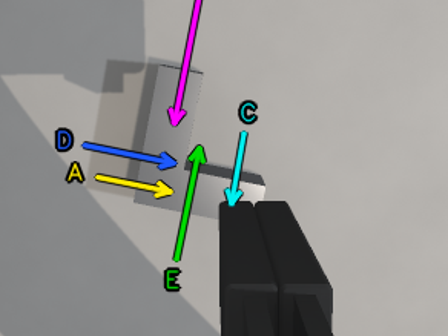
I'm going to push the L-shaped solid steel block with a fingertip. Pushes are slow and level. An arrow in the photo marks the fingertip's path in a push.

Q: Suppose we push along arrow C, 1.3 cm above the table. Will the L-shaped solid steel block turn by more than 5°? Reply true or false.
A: true

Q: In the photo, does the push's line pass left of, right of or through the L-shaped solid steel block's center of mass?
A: Right of it

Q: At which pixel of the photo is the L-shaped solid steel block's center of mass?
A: [188, 157]

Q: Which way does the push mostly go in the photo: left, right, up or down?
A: down

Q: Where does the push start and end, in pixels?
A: From [244, 133] to [231, 203]
